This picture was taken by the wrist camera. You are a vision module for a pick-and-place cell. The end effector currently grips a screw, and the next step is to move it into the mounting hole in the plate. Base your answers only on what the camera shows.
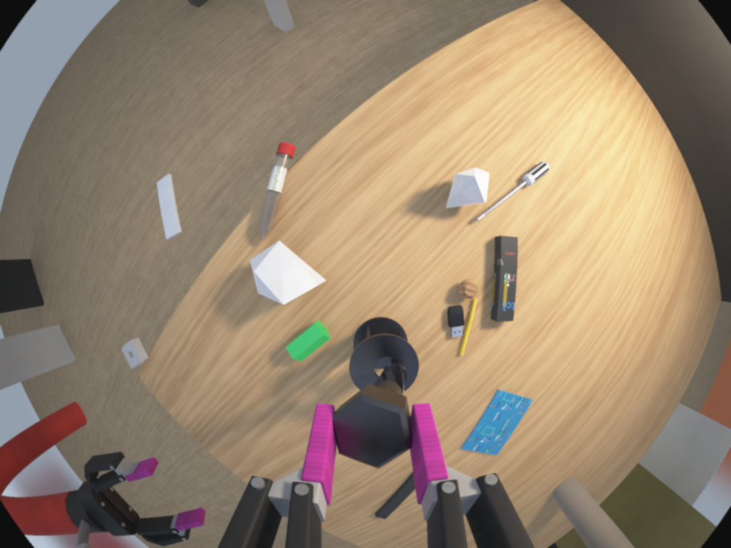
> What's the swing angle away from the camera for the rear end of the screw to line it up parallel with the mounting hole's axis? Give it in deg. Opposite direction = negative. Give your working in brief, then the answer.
Tip at (394, 374)
50 mm back along its center line: (387, 393)
If it were straight, that would be at (402, 407)
The difference has a component of 15.2 px closer to the camera
At about 1.35 px/mm, that's 15.2 / 1.35 = 11.3 mm
Its rear end leans asin(11.3 / 50) = 13° that way, so its tip points farther from the camera
Answer: +13

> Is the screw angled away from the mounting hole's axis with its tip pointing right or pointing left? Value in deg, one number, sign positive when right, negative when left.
+8

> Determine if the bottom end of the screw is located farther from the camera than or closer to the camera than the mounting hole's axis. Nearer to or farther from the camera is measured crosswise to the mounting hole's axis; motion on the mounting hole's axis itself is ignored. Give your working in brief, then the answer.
Tip at (394, 374), mounting hole at (387, 368)
Gap along the axis ≈ 9.5 mm
Pushed straight in, it lands at (393, 370)
Its miss has a component of 2.7 px farther from the camera
Scale that way ≈ 1.09 px/mm
Offset = 2.7 / 1.09 = 2.5 mm
Answer: farther

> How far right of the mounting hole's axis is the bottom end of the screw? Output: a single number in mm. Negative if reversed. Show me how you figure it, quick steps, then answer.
Tip at (394, 374), mounting hole at (387, 368)
Gap along the axis ≈ 9.5 mm
Pushed straight in, it lands at (393, 370)
Its miss has a component of 5.8 px right
Scale that way ≈ 1.21 px/mm
Offset = 5.8 / 1.21 = 4.8 mm
Answer: +4.8
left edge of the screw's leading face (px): (383, 376)
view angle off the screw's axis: 14°
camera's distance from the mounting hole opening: 22.5 cm
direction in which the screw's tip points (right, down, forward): [0.19, 0.14, 0.97]
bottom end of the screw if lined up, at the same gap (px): (388, 373)
